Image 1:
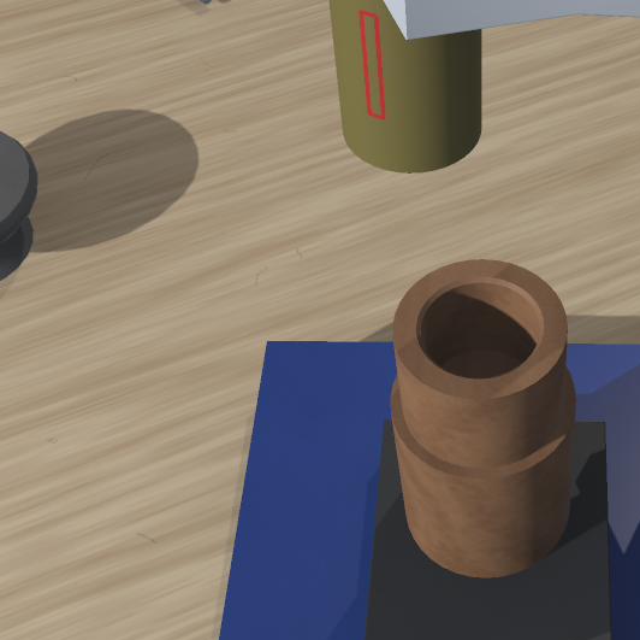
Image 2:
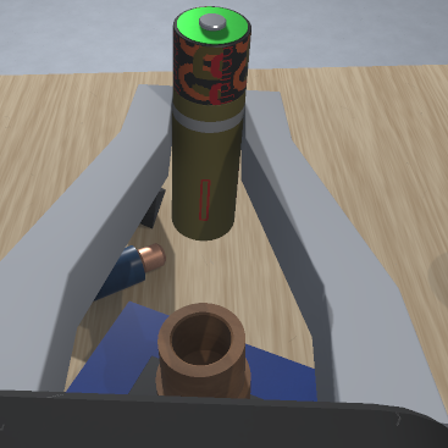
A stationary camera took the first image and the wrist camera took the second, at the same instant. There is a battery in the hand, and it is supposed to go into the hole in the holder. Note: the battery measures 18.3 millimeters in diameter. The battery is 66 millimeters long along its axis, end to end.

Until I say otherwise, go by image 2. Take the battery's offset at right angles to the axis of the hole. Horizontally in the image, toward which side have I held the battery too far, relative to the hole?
The right.
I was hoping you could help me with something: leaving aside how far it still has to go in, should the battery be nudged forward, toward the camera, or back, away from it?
forward
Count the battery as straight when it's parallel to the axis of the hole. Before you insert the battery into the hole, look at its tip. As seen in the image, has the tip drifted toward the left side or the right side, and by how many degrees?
The left side, 3 degrees
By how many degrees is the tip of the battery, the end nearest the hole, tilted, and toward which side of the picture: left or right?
3° to the left
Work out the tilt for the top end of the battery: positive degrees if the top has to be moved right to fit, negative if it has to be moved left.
-3°
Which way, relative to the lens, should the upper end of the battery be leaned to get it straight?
Away from the lens
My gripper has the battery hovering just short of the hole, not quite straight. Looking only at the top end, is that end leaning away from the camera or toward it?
Toward the camera.
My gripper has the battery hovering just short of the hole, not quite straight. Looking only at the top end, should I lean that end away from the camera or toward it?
Away from the camera.
